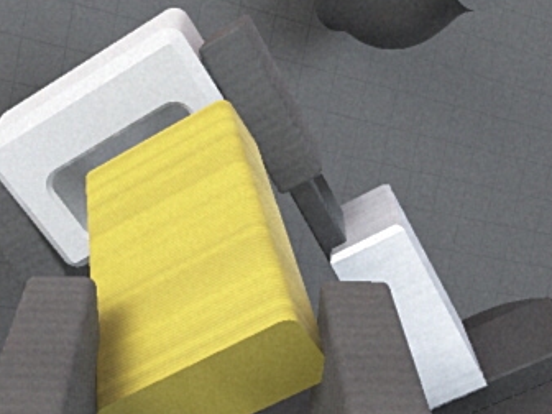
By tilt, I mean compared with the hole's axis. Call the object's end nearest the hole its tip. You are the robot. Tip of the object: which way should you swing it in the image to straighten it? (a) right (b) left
a

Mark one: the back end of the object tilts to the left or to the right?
right

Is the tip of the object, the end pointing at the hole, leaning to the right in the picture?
No

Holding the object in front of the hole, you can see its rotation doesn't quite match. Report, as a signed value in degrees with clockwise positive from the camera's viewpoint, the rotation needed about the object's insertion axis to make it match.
-2 degrees

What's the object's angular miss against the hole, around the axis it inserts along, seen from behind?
2 degrees clockwise

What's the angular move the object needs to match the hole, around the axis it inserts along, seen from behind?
2 degrees counterclockwise

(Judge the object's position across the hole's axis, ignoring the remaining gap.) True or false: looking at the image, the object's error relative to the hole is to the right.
True

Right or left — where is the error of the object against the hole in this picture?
Right

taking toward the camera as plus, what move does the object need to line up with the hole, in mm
-8.3 mm

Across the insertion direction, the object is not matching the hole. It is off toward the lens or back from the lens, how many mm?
Toward the lens, 8.3 mm.

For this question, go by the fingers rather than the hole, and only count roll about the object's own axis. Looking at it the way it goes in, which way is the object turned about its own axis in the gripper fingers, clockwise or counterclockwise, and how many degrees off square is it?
30° counterclockwise

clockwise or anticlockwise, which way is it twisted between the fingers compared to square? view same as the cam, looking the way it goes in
anticlockwise

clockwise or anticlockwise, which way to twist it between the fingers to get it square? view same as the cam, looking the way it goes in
clockwise

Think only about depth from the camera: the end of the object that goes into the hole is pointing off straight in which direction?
Toward the camera
